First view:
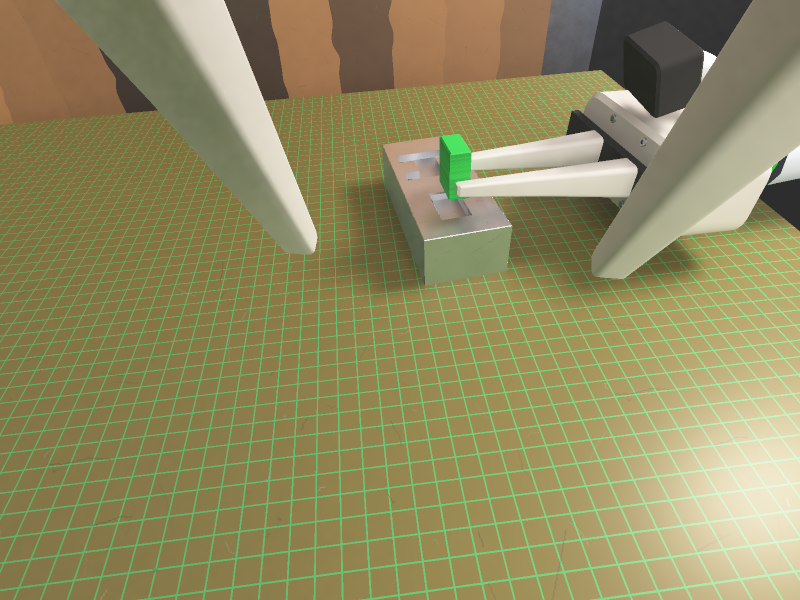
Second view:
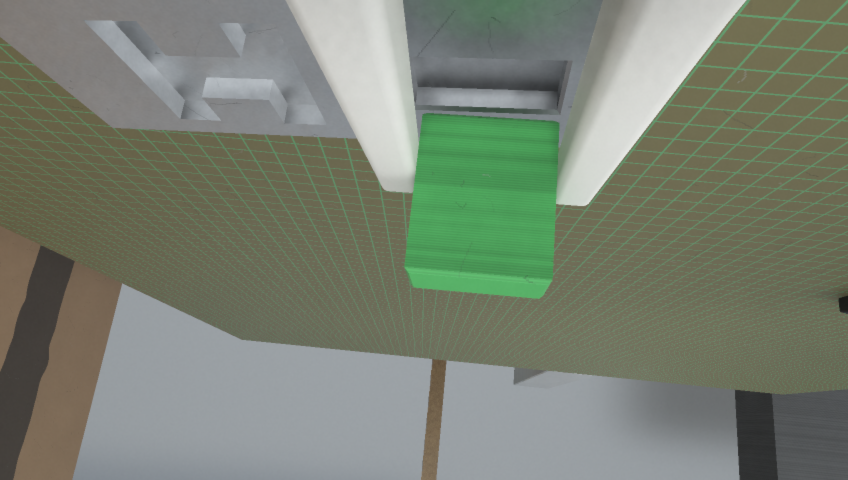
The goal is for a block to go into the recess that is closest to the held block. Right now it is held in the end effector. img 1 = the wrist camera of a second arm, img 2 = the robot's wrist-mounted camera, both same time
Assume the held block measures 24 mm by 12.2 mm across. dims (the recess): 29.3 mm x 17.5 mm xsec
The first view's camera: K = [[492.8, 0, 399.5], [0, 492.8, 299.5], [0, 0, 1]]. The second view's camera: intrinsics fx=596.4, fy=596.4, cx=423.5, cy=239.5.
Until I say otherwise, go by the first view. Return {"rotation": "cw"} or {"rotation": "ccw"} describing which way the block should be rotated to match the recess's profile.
{"rotation": "ccw"}
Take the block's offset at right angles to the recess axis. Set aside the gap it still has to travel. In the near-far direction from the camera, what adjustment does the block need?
Move it farther from the camera.
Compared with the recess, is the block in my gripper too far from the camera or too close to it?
It's too close to the camera.
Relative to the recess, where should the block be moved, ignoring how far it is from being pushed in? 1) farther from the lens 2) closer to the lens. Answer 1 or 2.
1
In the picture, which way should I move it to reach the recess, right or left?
left
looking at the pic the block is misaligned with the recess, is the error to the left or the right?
to the right
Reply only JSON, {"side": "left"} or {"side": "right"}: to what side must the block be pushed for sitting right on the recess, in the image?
{"side": "left"}
